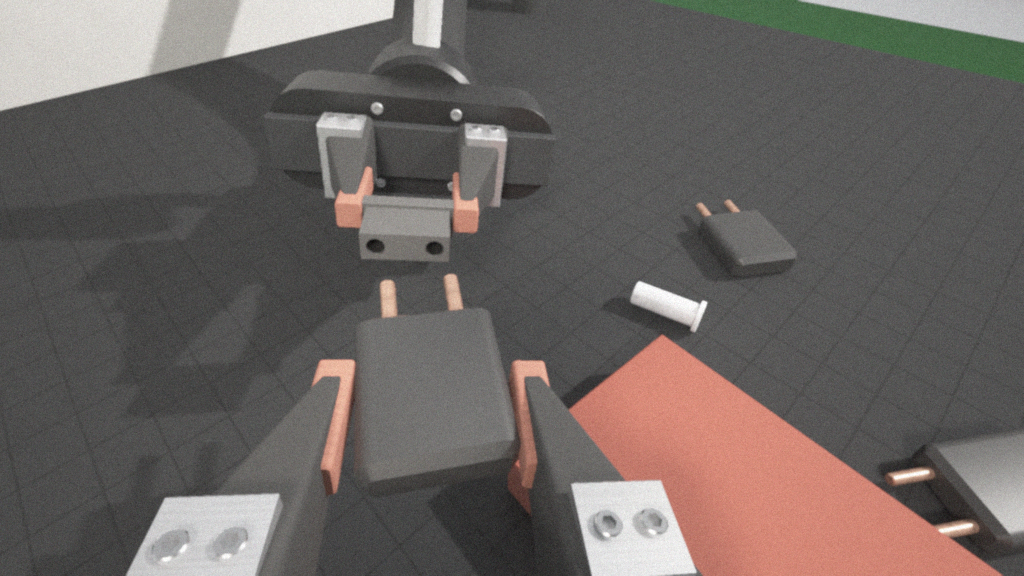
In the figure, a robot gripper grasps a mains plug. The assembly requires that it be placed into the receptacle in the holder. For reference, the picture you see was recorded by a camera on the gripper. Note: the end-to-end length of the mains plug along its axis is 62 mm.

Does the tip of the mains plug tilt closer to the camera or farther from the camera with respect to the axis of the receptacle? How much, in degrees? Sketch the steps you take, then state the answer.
Tip at [419, 281]
50 mm back along its center line: [437, 428]
If it were straight, that would be at [409, 412]
The difference has a component of 18.6 px farther from the camera
At about 2.75 px/mm, that's 18.6 / 2.75 = 6.8 mm
Its back end leans asin(6.8 / 50) = 8° that way, so its tip points closer to the camera
Final answer: Closer, 8 deg
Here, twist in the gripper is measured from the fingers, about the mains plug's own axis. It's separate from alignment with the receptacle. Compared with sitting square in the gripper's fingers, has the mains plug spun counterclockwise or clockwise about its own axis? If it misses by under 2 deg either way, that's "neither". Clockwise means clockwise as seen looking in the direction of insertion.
Counterclockwise
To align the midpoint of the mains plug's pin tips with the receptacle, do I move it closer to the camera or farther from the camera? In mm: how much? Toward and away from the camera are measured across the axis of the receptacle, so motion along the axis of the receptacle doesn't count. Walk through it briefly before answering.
Tip at [419, 281], receptacle at [405, 247]
Gap along the axis ≈ 15.2 mm
Pushed straight in, it lands at [421, 254]
Its miss has a component of 4.3 px farther from the camera
Scale that way ≈ 2.54 px/mm
Offset = 4.3 / 2.54 = 1.7 mm
Final answer: Closer, 1.7 mm
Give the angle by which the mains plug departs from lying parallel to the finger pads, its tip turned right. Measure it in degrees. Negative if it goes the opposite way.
-7
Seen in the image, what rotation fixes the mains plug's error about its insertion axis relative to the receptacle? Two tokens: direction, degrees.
clockwise 4
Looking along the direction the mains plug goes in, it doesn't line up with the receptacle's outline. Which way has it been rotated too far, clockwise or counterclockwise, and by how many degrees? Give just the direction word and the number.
counterclockwise 4
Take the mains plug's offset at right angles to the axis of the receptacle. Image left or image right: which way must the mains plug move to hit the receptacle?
Image left
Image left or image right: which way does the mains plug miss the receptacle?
Image right
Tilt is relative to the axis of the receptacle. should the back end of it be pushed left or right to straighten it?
left
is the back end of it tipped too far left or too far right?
right
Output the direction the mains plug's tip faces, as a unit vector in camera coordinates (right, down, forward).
[-0.21, -0.71, 0.67]
